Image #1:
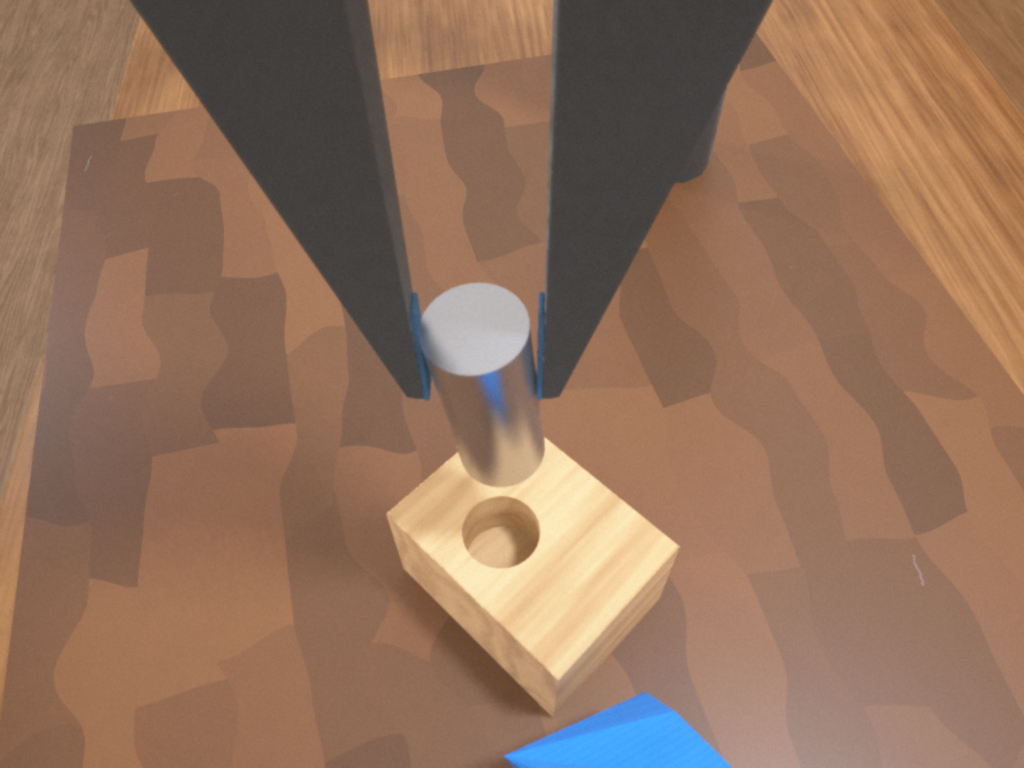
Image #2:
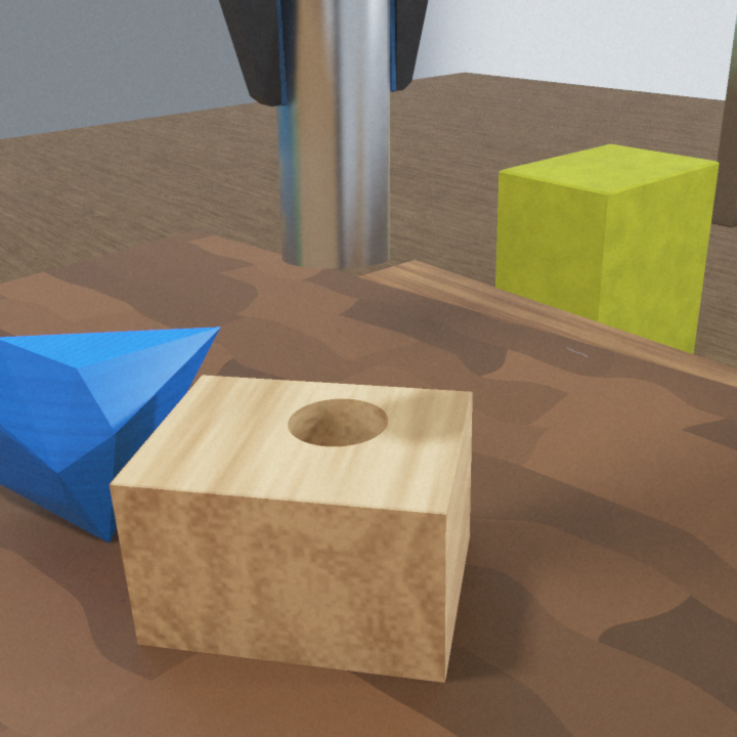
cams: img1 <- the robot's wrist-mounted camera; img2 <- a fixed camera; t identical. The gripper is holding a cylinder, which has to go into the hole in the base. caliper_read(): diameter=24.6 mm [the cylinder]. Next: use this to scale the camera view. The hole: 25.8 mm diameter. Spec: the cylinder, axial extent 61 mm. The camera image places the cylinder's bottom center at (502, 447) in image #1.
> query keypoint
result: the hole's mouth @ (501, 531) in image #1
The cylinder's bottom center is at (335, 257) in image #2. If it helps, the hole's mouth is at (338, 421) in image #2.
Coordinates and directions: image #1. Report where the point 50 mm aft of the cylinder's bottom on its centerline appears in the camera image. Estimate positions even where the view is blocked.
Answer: (479, 353)
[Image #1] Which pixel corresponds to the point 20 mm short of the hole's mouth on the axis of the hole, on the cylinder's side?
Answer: (499, 503)
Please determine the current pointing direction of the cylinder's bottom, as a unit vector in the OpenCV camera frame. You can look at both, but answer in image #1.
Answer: [0.09, 0.50, 0.86]
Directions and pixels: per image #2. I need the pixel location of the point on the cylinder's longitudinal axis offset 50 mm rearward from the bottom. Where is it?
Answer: (331, 23)
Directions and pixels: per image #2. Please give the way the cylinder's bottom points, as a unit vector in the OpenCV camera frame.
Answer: [0.01, 0.95, 0.32]
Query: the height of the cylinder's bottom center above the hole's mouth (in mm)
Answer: 45.3 mm
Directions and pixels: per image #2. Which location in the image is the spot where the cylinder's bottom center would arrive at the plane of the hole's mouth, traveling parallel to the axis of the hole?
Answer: (344, 430)
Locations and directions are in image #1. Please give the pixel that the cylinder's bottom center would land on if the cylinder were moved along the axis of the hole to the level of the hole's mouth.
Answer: (505, 517)
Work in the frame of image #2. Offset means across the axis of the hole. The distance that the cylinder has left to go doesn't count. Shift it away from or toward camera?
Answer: Away
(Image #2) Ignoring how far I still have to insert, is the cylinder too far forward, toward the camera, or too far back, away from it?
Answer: It's too far forward.
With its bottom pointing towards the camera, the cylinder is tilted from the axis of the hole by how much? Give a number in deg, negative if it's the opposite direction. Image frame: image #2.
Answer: 6
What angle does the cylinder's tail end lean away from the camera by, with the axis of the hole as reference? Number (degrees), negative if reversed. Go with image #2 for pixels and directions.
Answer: 6
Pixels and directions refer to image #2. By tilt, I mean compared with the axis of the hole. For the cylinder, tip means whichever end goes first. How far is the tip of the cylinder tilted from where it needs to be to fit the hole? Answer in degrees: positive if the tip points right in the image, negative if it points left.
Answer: -2°
